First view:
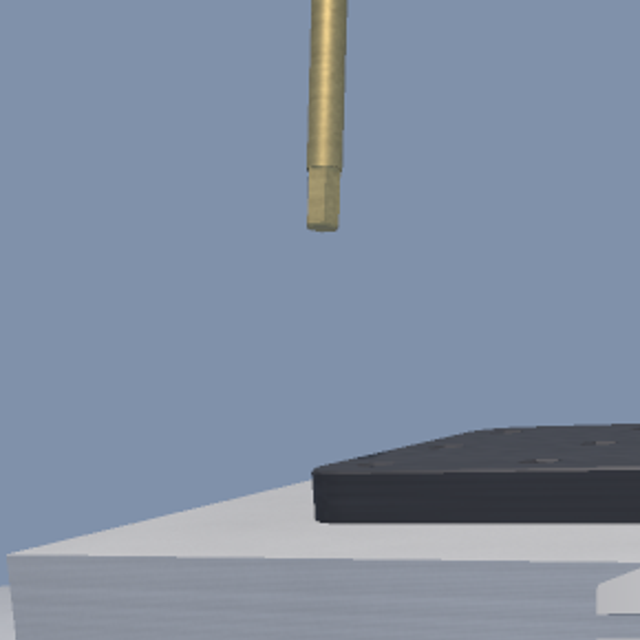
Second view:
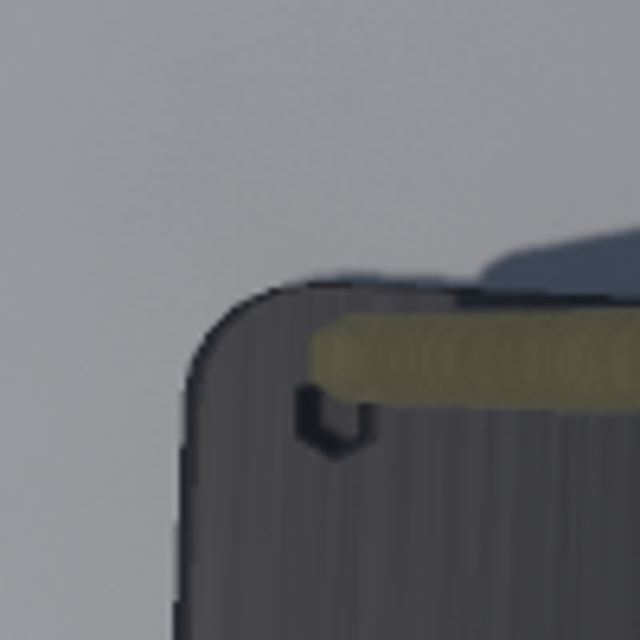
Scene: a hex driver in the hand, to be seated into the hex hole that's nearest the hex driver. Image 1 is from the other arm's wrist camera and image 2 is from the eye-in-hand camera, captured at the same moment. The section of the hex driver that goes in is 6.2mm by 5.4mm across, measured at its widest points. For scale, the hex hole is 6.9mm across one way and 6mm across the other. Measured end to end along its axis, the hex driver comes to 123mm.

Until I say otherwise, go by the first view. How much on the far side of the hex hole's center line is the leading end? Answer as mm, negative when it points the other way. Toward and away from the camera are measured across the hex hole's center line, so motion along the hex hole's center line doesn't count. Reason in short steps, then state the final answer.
Leading end at x=322, y=228, hex hole at x=375, y=464
Gap along the axis ≈ 41.2 mm
Pushed straight in, it lands at x=340, y=468
Its miss has a component of 1.8 px towards the camera
Scale that way ≈ 0.51 px/mm
Offset = 1.8 / 0.51 = 3.5 mm
=> -3.5
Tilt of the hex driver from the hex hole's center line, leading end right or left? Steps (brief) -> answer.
Leading end at x=322, y=228
30 mm back along its center line: x=327, y=53
If it were straight, that would be at x=309, y=44
The difference has a component of 17.5 px right
At about 5.89 px/mm, that's 17.5 / 5.89 = 3.0 mm
Its back end leans asin(3.0 / 30) = 6° that way, so its leading end points left
=> Left
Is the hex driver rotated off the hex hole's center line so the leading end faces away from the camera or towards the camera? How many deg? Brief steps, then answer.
If it were straight, the hex driver would be seen about 93° from end-on
It's seen about 104° from end-on
Its back end leans 104 - 93 = 11° away from the camera, so its leading end points towards the camera
=> Towards, 11 degrees
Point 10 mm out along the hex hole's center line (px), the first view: x=371, y=408
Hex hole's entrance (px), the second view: x=337, y=413
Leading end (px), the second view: x=343, y=359
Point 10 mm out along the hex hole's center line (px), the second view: x=356, y=414
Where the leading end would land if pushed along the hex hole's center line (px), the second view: x=266, y=362
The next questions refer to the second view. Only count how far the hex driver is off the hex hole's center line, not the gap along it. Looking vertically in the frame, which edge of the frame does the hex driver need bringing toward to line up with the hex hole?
The bottom edge
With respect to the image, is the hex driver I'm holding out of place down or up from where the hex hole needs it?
up
